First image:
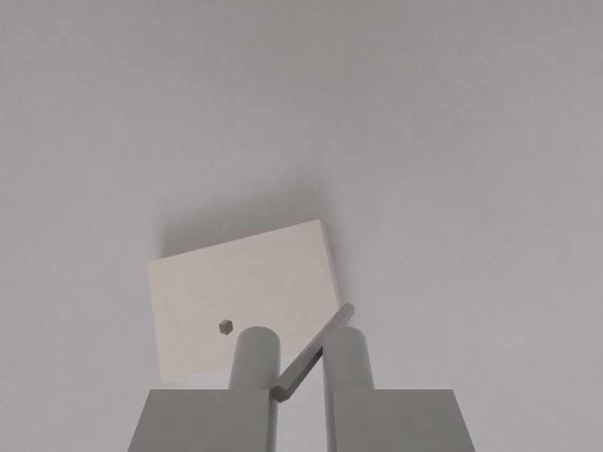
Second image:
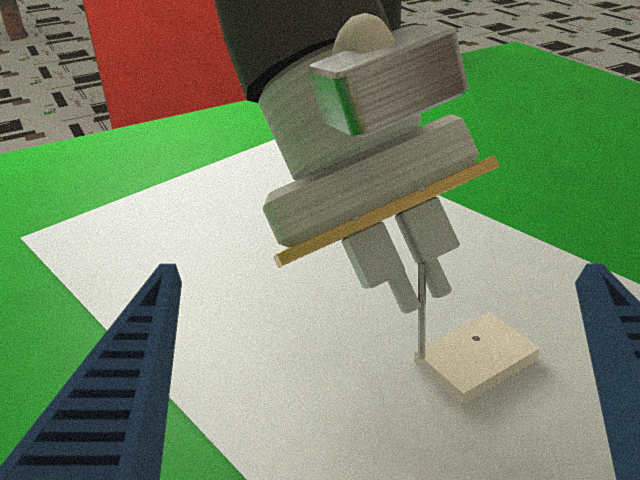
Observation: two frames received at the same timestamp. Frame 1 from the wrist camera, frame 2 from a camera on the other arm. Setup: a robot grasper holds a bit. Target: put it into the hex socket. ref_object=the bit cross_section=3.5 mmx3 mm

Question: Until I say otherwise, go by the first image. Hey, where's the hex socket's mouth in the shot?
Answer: [226, 327]

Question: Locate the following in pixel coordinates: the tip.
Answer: [348, 309]

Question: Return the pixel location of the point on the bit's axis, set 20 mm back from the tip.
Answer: [326, 336]

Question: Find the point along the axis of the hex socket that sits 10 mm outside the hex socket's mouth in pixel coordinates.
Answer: [211, 326]

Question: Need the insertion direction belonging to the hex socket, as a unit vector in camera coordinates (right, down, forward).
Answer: [0.22, 0.22, 0.95]

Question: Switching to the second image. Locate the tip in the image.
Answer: [421, 358]

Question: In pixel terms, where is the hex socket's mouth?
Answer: [476, 338]

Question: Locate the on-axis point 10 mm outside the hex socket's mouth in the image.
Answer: [478, 323]

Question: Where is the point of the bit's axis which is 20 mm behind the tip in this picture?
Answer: [421, 318]

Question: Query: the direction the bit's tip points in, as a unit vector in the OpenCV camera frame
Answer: [0.04, 0.97, 0.22]

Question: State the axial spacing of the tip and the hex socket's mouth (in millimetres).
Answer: 3 mm

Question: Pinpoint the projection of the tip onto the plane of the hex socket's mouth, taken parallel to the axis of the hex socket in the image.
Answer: [421, 363]

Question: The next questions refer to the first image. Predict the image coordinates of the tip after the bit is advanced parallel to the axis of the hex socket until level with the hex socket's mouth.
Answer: [350, 309]

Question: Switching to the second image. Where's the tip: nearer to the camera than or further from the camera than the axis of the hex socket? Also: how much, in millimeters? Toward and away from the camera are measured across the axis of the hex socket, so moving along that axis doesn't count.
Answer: Nearer, 23 mm

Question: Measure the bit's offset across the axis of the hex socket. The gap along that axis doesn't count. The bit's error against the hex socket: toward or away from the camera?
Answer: Toward

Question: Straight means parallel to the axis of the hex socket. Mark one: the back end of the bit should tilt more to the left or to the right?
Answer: right

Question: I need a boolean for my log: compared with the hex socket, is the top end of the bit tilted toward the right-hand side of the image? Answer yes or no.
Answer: no

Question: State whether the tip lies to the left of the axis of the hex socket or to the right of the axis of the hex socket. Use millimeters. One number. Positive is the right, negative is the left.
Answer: -24

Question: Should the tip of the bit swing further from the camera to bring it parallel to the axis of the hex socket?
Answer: Yes

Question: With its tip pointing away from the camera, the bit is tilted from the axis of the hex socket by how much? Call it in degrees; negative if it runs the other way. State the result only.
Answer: -20

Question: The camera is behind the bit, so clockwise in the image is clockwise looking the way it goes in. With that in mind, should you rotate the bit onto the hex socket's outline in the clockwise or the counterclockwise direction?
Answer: Rotate it in the counterclockwise direction.

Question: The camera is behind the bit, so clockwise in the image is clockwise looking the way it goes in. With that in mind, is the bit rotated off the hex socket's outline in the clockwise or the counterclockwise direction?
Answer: It's rotated off in the clockwise direction.

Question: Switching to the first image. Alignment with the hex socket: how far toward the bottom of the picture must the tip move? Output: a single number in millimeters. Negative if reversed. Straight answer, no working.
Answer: 4

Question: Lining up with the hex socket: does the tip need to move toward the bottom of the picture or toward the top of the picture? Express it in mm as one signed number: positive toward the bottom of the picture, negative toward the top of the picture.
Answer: 4
